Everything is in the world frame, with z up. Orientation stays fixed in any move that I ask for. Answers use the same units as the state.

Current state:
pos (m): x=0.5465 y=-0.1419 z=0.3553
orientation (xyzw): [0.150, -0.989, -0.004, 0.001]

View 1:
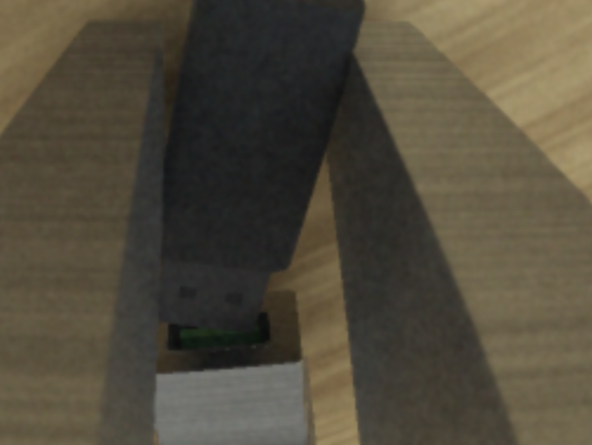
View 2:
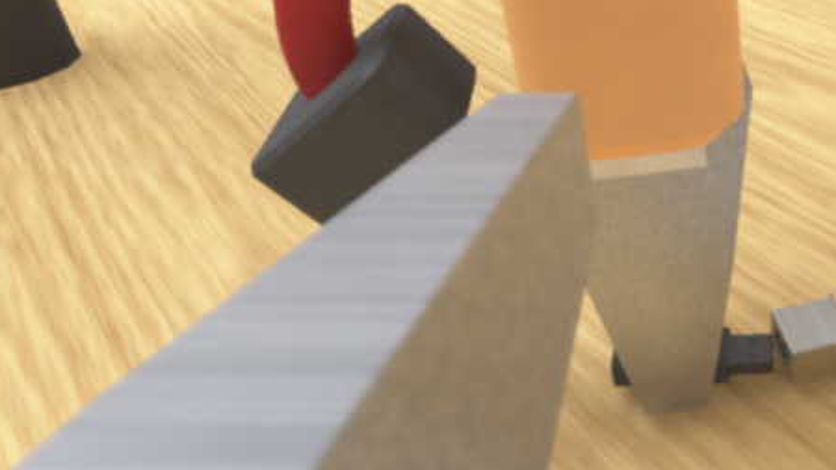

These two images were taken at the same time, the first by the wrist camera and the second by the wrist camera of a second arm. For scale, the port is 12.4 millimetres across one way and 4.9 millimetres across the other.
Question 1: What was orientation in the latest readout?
[0.150, -0.989, -0.004, 0.001]
